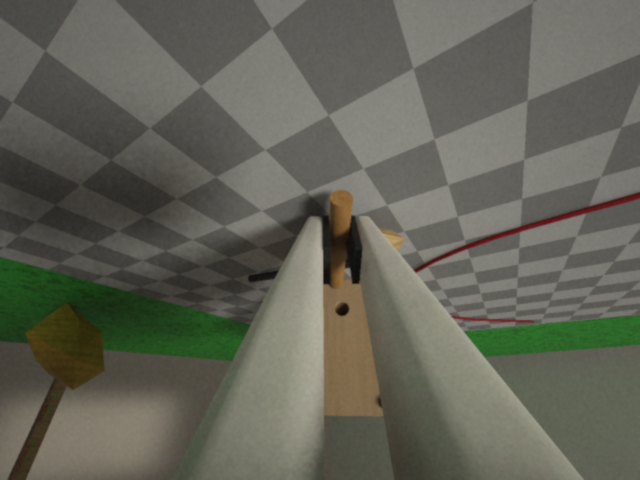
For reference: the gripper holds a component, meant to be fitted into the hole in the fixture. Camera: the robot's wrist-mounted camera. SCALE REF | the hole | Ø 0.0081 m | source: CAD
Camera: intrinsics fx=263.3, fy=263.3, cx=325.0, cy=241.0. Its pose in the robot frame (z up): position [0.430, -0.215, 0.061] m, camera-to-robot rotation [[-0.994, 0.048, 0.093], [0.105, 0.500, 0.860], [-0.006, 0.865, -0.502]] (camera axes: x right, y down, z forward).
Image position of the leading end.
(335, 282)
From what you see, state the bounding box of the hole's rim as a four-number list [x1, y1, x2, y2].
[334, 301, 348, 315]
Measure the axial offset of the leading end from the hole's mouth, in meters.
0.0306 m
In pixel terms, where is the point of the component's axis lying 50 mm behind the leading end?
(340, 212)
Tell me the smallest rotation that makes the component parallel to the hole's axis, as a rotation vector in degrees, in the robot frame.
[-6, 0, 7]
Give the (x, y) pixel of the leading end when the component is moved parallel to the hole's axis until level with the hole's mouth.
(339, 301)
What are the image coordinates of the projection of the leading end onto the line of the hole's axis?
(337, 290)
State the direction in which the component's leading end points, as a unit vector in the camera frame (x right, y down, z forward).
[0.00, 0.59, 0.81]
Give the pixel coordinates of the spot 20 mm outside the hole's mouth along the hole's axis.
(339, 297)
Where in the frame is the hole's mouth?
(341, 308)
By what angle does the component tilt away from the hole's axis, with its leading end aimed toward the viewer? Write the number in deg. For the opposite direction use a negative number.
+5
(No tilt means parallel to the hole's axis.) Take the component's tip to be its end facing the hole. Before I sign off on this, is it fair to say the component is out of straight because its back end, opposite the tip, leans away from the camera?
Yes
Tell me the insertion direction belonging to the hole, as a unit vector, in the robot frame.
[-0.01, 1.00, 0.00]
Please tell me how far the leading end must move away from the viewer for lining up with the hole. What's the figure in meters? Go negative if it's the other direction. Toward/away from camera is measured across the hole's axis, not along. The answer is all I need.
-0.0046
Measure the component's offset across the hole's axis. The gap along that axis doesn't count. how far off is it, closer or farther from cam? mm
farther, 4.6 mm
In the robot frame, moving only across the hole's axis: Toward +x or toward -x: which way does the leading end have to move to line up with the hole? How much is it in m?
-x, 0.0011 m
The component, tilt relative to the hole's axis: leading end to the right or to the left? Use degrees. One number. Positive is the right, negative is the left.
-8
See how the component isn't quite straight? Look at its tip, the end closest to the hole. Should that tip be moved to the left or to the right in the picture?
Right
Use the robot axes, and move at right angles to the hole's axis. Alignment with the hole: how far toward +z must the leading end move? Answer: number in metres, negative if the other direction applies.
+0.0045
